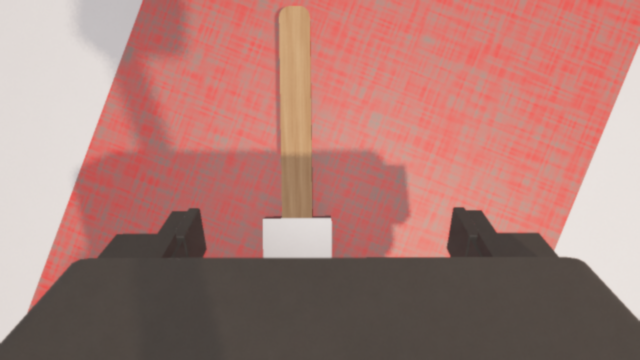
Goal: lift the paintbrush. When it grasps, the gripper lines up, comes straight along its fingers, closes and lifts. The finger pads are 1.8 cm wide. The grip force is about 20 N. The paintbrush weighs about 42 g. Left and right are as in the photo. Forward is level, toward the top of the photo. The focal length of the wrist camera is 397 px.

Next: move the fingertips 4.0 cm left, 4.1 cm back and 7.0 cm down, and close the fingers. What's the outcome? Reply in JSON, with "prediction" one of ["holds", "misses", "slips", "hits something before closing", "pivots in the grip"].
{"prediction": "holds"}
